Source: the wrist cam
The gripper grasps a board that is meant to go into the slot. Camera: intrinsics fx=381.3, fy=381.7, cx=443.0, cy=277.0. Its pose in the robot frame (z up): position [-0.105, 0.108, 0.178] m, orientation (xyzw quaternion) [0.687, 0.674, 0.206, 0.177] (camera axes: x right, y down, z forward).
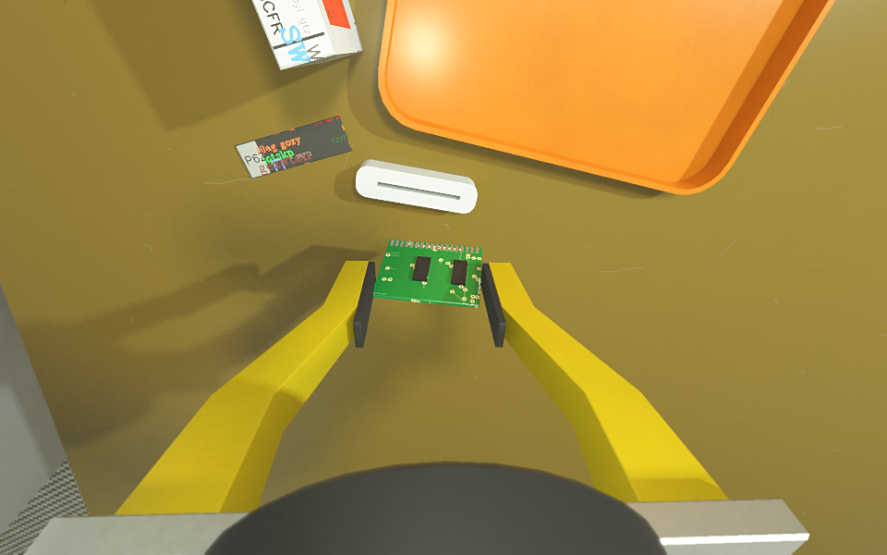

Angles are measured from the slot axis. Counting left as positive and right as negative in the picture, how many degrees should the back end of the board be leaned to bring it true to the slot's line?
-9°
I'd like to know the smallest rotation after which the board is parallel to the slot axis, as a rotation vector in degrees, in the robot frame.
[-9, -12, 0]
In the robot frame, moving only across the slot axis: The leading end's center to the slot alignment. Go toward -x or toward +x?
-x
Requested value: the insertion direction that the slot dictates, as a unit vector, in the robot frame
[0.00, 0.00, -1.00]
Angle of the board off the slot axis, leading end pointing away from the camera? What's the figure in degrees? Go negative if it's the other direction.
-12
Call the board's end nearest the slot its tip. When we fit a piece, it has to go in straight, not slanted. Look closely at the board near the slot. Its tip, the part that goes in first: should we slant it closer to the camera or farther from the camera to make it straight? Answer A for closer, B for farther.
B
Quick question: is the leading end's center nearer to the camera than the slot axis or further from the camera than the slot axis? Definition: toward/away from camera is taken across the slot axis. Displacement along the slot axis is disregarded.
further
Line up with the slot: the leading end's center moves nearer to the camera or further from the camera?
nearer
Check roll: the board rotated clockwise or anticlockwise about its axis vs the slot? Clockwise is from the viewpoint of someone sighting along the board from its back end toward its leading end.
anticlockwise
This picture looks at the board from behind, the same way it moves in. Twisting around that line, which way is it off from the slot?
Counterclockwise.
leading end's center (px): (435, 244)
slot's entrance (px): (419, 191)
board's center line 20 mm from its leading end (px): (429, 278)
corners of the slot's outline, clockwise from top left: (377, 181), (460, 196), (459, 200), (376, 185)
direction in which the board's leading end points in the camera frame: [0.11, -0.69, 0.72]
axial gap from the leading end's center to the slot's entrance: 29 mm
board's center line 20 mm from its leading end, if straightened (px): (437, 269)
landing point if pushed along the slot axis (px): (434, 216)
